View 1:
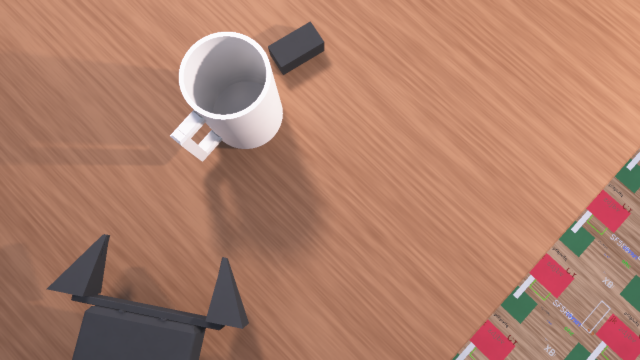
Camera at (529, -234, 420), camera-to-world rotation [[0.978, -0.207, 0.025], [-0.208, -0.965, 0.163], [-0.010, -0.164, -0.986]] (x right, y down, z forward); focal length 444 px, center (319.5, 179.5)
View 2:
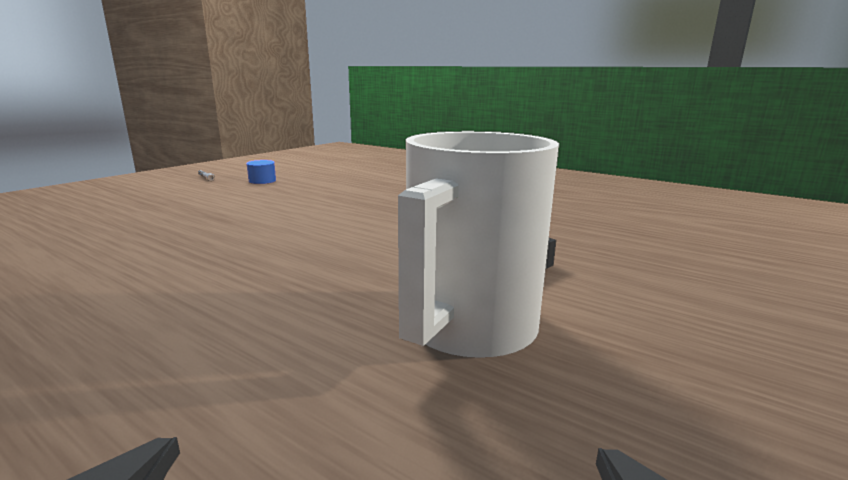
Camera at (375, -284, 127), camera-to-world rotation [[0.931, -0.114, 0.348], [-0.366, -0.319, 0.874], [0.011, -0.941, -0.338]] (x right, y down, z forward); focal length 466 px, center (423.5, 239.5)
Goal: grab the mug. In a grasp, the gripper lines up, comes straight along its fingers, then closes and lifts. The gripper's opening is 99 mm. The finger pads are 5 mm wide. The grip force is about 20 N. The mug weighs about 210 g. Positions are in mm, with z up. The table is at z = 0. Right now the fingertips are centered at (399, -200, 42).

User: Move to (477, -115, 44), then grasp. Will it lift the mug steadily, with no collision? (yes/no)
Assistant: yes
